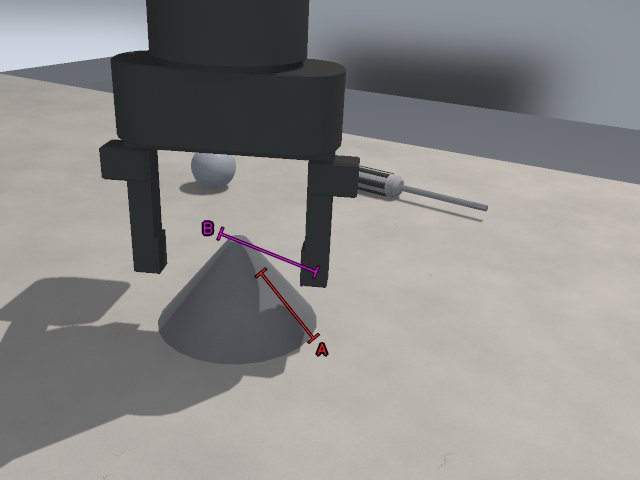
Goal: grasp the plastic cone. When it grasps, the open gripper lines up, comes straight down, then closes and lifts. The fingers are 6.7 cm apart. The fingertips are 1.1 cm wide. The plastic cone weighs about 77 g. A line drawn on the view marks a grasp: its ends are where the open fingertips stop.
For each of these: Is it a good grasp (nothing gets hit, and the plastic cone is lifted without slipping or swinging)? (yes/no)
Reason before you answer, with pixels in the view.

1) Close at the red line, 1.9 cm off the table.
Open fingertips: (260, 272) and (313, 338)
Way in: a finger hits the plastic cone at (250, 252).
Answer: no
